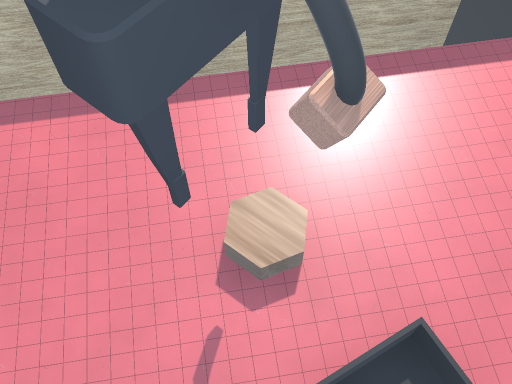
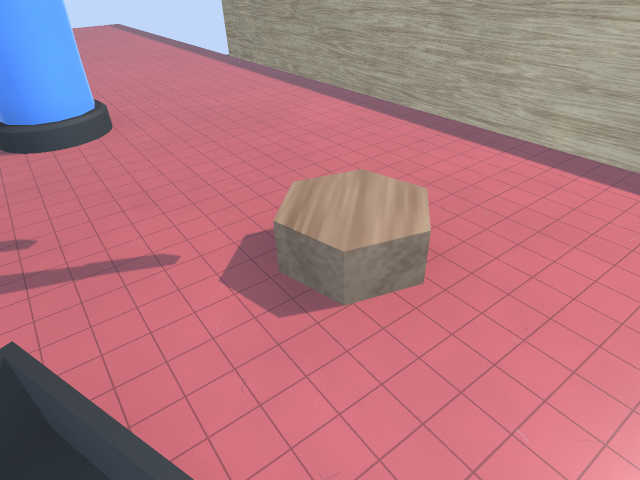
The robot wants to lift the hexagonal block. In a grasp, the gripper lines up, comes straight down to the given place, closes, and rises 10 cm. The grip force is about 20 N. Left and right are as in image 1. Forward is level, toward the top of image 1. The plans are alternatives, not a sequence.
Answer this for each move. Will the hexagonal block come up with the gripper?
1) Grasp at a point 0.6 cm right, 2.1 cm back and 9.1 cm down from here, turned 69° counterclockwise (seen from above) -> No.
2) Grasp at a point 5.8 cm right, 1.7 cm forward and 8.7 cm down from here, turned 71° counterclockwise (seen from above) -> No.
